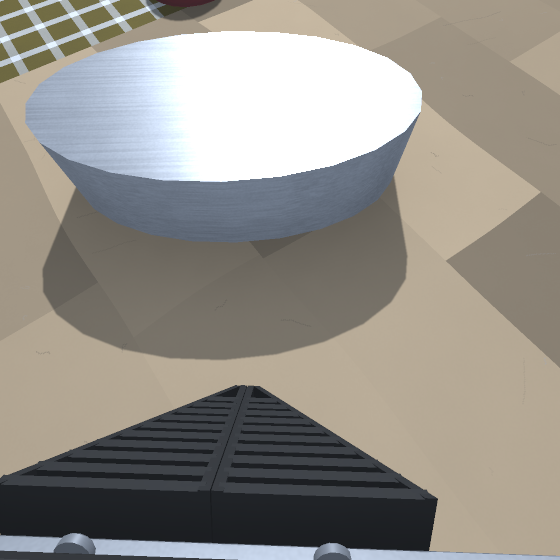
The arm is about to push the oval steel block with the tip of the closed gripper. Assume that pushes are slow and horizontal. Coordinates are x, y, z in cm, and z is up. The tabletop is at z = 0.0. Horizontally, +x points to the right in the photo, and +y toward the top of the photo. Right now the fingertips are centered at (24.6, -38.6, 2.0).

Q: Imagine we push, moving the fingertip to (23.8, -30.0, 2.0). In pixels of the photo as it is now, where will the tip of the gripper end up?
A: (234, 163)

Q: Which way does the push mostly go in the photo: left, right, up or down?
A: up

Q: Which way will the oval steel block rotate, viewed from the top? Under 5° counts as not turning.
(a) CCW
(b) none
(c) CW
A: b

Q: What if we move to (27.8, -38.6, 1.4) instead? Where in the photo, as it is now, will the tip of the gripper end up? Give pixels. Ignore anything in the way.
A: (355, 404)

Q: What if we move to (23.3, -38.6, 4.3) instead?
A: (178, 392)

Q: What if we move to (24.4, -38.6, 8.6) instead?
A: (175, 347)

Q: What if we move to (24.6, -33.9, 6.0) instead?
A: (239, 173)
